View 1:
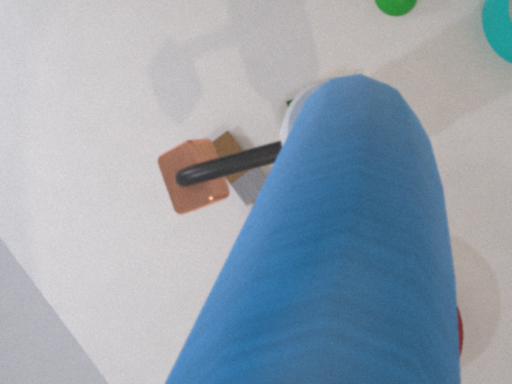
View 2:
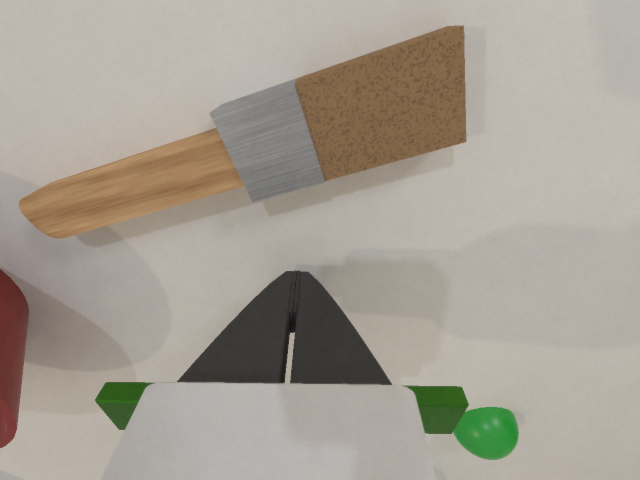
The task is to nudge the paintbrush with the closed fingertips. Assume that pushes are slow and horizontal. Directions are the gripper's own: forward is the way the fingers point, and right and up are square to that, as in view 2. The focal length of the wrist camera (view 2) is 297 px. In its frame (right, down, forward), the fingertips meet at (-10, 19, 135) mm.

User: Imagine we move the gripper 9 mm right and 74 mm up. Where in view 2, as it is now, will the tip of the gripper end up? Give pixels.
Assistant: (317, 107)

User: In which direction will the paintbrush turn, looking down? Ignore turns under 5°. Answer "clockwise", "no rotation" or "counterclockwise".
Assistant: counterclockwise
